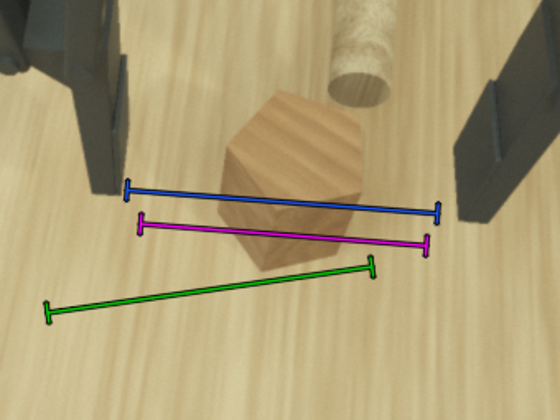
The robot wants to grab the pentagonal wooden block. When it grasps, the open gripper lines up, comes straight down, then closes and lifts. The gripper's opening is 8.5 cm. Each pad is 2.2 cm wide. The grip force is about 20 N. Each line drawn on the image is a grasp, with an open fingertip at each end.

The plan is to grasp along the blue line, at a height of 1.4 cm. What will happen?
It's held firmly, and lifts cleanly.
